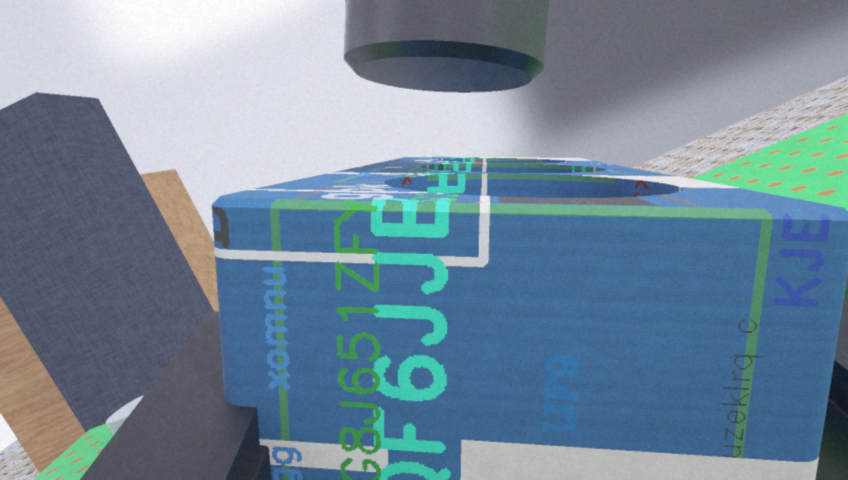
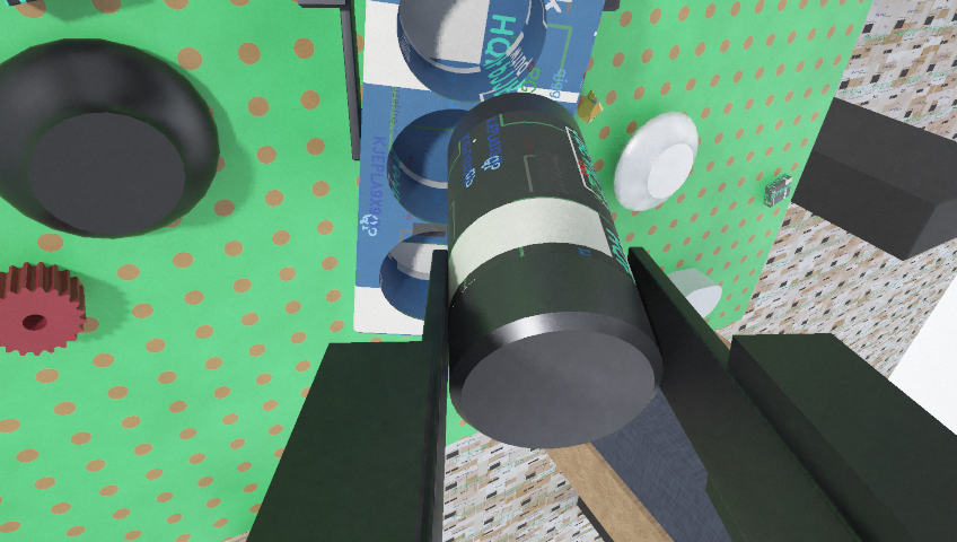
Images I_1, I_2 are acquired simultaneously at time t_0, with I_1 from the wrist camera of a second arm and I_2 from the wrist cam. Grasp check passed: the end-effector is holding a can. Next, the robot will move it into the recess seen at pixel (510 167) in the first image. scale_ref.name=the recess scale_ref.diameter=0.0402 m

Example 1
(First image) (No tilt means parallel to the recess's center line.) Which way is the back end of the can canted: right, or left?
It's canted right.
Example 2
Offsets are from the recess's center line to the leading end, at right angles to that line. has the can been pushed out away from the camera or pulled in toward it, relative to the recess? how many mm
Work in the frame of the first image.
pulled in toward the camera, 16.3 mm
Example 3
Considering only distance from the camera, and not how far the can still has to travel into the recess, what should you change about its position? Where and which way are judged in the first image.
Move it farther from the camera
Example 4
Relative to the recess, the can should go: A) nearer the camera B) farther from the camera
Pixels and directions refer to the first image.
B
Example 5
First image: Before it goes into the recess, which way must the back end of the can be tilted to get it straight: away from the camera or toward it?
The back end must be tilted 4.4° toward the camera.
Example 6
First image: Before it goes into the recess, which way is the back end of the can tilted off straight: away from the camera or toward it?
The back end is tilted 4.4° away from the camera.
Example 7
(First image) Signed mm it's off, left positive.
14.3 mm
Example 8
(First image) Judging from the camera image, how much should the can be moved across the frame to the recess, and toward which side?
14.3 mm toward the right
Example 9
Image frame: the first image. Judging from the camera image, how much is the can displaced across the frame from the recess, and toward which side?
14.3 mm toward the left
